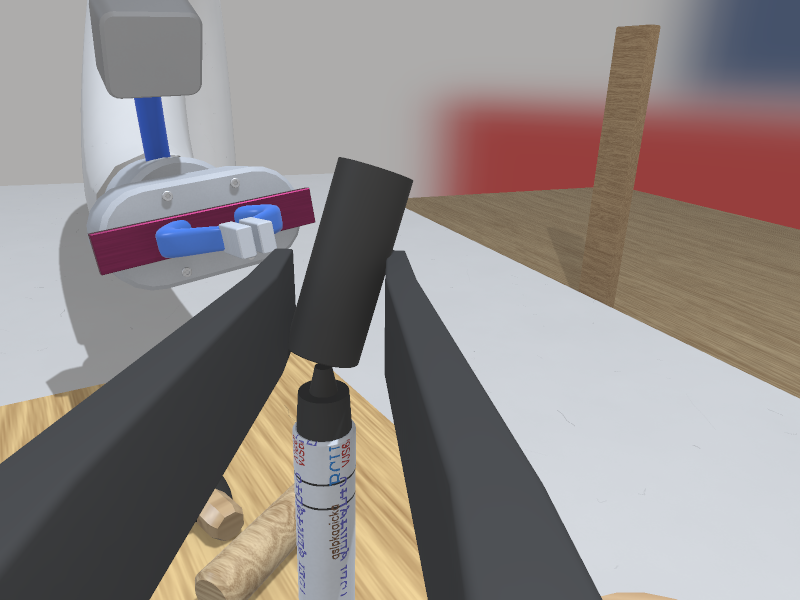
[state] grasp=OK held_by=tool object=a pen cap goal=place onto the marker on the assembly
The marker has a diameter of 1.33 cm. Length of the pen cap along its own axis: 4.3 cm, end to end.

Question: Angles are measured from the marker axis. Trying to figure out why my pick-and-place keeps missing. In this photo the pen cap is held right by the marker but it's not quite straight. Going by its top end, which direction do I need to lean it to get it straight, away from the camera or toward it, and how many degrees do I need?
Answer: Toward the camera, 10.9°
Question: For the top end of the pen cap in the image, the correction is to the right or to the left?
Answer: left
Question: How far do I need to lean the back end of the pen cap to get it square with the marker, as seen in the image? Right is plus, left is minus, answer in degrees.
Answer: -16.6°
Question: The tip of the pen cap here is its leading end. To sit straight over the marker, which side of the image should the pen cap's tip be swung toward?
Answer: Right
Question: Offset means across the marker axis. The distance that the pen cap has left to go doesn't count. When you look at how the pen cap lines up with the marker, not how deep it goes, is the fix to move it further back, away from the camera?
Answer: Yes
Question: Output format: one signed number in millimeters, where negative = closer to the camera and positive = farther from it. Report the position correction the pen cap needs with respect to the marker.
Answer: 1.8
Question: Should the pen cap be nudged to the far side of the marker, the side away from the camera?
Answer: Yes
